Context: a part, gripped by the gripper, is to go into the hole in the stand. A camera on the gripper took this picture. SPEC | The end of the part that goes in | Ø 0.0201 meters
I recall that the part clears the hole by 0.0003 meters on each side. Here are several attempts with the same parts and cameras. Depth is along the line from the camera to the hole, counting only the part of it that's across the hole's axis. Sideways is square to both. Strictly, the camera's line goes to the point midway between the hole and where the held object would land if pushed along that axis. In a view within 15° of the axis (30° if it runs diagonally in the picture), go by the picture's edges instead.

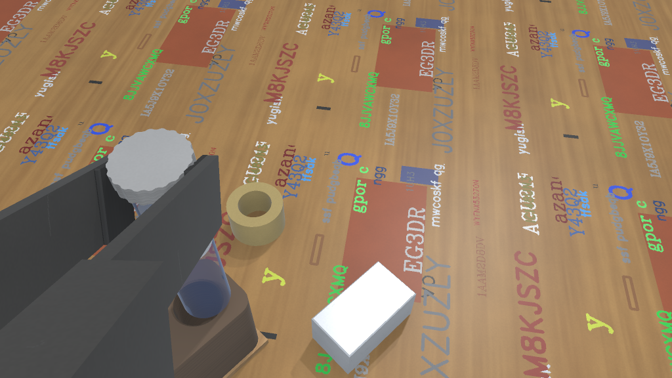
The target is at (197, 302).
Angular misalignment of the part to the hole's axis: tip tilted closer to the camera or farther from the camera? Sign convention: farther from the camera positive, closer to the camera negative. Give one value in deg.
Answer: -1

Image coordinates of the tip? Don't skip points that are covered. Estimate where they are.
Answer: (207, 297)

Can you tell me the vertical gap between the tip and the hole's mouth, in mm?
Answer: 1.4 mm

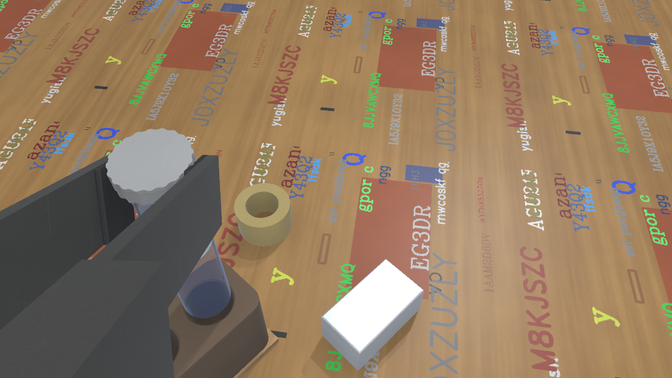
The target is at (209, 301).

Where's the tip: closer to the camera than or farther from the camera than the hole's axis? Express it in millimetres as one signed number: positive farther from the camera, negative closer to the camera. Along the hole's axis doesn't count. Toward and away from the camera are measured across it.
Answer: 0.0

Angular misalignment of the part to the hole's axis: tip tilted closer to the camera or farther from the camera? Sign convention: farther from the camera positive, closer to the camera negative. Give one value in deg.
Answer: 0

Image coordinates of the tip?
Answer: (207, 297)

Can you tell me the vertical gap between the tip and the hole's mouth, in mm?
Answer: 4.1 mm

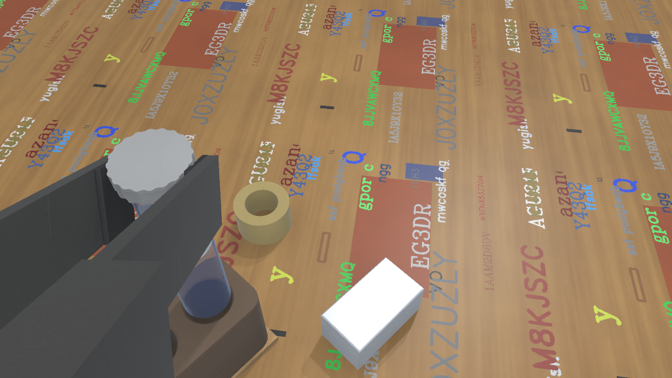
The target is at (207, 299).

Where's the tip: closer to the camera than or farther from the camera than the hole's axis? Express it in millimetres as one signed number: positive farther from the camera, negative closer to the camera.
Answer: 0.1

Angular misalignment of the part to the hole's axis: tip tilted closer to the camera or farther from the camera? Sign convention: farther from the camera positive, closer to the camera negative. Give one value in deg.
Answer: 0

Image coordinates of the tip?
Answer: (207, 297)

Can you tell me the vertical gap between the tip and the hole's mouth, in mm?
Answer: 2.2 mm

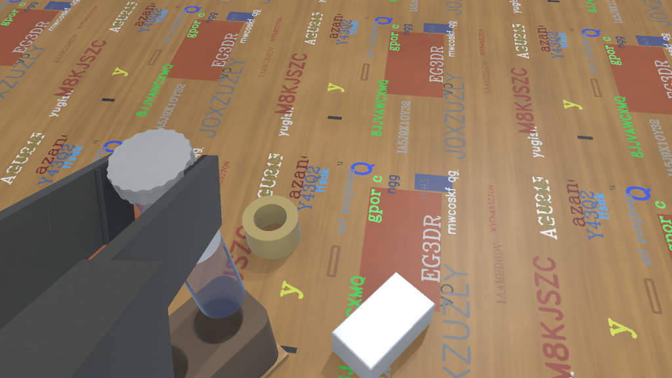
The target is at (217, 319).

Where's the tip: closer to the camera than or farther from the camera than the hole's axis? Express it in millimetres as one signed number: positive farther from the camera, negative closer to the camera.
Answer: 4.6

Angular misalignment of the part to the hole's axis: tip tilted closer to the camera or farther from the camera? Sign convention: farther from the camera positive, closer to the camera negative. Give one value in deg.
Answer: -2

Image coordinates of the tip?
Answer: (222, 297)

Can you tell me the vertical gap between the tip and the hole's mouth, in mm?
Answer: 7.0 mm

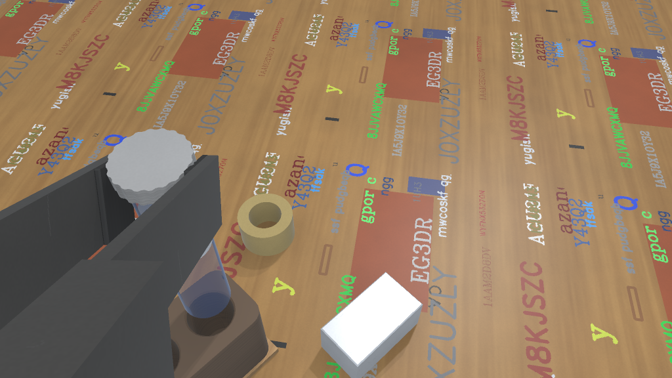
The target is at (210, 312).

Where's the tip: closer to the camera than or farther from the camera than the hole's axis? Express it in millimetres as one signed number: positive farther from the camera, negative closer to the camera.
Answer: 1.4

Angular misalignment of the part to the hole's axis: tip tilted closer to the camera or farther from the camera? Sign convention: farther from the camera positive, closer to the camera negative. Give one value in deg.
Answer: 0

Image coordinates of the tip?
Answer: (207, 297)

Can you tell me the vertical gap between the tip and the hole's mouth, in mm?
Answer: 10.8 mm

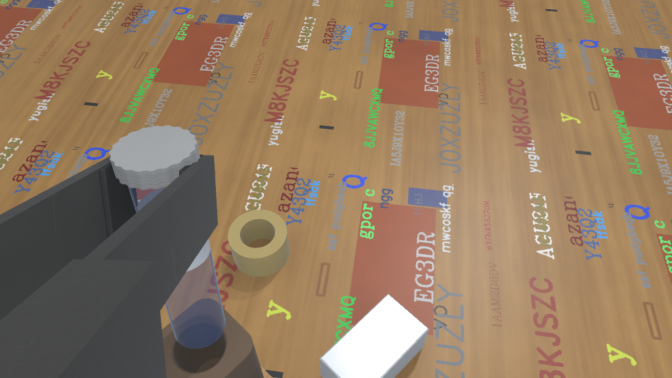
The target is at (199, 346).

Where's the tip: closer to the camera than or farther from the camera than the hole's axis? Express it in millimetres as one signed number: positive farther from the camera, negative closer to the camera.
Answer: 4.3

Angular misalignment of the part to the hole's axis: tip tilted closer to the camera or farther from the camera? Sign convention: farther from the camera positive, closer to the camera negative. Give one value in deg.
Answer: -11

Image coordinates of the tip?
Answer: (200, 328)

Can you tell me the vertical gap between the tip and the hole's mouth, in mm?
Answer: 4.4 mm

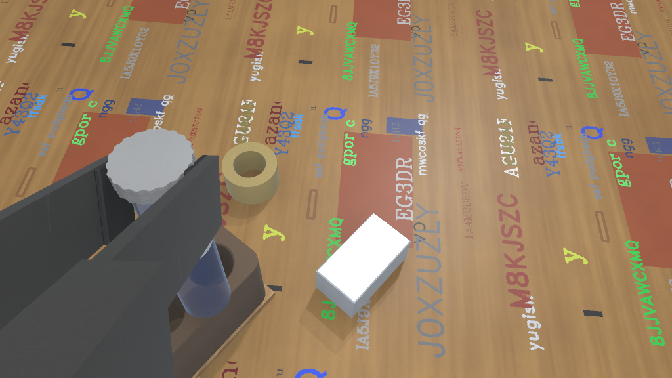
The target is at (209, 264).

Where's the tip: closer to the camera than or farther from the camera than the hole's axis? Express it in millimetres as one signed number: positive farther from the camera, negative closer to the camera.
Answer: -15.6

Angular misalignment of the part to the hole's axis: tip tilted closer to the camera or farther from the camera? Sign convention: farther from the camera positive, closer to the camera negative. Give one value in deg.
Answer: -7

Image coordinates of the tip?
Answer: (207, 297)

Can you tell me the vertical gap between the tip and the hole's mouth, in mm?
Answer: 3.9 mm

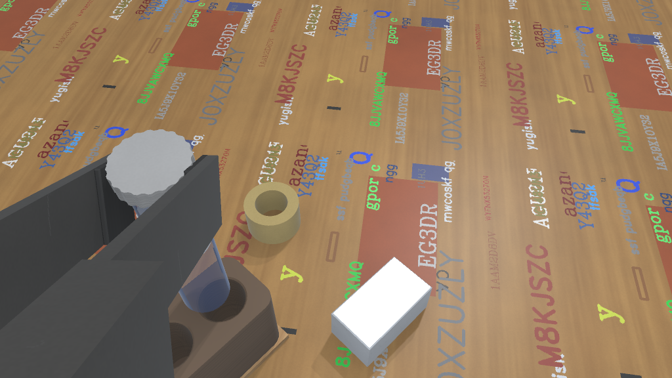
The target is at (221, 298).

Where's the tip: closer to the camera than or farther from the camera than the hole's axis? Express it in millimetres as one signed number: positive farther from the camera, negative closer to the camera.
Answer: 2.5

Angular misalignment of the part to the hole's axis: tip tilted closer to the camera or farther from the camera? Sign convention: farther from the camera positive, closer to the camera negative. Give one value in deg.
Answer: 2

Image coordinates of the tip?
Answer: (206, 291)

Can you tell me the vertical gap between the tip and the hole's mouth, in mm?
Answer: 6.7 mm
